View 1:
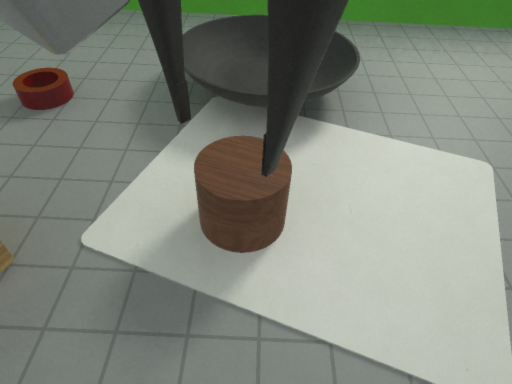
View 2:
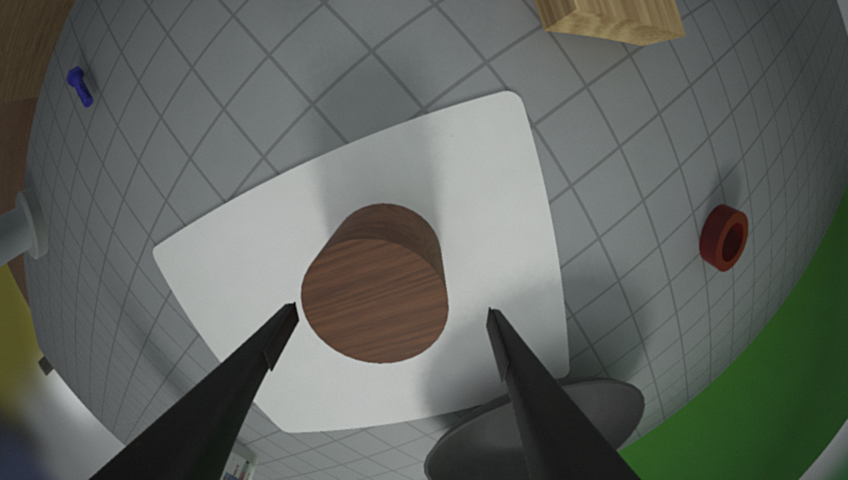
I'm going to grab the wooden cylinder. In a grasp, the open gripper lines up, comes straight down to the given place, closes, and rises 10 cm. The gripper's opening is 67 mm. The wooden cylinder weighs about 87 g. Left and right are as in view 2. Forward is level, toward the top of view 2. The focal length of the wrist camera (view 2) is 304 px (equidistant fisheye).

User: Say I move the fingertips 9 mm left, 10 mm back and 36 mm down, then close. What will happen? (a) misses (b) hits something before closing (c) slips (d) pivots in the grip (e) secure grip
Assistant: e

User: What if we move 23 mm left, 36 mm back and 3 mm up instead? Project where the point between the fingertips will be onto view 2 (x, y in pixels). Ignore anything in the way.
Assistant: (338, 387)

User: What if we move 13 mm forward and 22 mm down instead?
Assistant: (393, 255)

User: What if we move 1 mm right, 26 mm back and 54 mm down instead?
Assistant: (403, 297)

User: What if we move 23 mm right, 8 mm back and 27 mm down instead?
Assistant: (450, 295)

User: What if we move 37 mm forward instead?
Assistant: (383, 212)

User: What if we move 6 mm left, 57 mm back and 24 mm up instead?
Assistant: (379, 459)
